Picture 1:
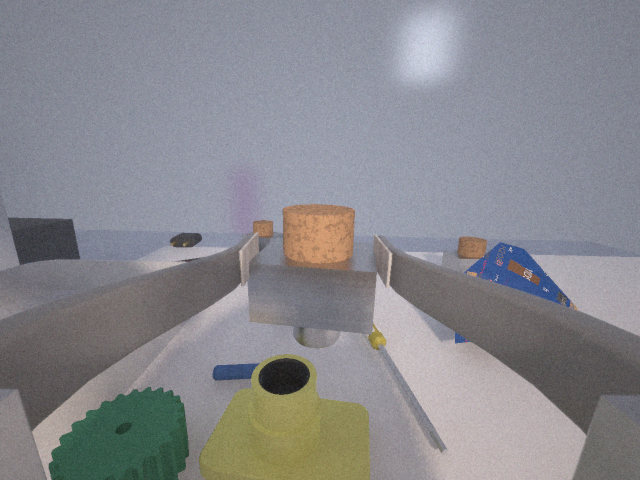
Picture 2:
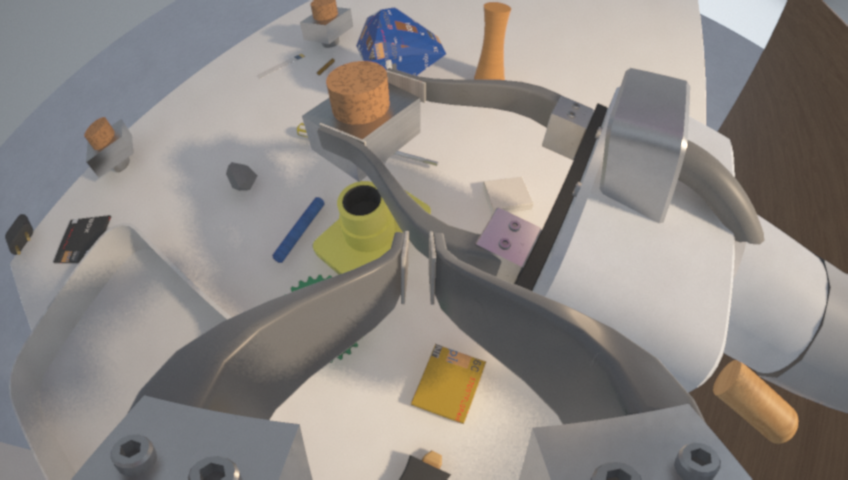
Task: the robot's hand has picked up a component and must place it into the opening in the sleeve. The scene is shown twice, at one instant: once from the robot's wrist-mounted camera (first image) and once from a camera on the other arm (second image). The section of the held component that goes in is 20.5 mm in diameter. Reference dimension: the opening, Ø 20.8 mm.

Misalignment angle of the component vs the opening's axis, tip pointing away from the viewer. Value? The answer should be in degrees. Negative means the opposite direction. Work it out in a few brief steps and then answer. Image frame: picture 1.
If it were straight, the component would be seen about 57° from end-on
It's seen about 56° from end-on
Its back end leans 57 - 56 = 1° toward the viewer, so its tip points away from the viewer
Final answer: 1
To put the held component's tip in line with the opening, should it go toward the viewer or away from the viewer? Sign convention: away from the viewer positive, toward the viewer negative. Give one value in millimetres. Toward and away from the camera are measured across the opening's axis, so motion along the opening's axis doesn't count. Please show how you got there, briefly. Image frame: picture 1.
Picture 1: tip at (316, 334), opening at (284, 374)
Picture 2: tip at (368, 159), opening at (361, 199)
Let g be the gap along the axis, d the offset away from picture 1's camera, and s the offset to the right in picture 1
s ≈ 14.1 mm
In picture 1 it looks 15.1 mm out along the axis: 0.77 g + 0.64 d - 0.04 s = 15.1
In picture 2 it looks 8.9 mm across the axis (right is positive): -0.73 d + 0.69 s = 8.9
Solving: g = 19.4 mm, d = 1.1 mm
Final answer: -1.1
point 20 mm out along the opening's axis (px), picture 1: (283, 335)
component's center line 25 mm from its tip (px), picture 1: (317, 281)
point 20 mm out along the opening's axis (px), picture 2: (356, 176)
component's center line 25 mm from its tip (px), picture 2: (363, 125)
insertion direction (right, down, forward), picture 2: [0.02, 0.53, 0.85]
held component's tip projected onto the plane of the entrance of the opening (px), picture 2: (373, 182)
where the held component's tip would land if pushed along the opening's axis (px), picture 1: (315, 372)
